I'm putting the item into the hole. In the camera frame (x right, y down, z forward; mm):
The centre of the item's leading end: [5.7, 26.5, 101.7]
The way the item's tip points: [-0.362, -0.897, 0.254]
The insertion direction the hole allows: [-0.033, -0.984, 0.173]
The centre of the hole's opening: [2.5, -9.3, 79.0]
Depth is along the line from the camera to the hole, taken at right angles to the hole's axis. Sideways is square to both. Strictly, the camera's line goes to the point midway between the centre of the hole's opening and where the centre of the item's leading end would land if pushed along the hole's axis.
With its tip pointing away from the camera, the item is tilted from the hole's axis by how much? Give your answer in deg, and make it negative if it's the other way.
5
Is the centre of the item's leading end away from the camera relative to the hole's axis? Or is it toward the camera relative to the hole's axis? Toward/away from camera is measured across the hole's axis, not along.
Away
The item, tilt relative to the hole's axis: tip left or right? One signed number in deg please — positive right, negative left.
-20
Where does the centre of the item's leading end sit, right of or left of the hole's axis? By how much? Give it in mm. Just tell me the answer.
Right, 1 mm
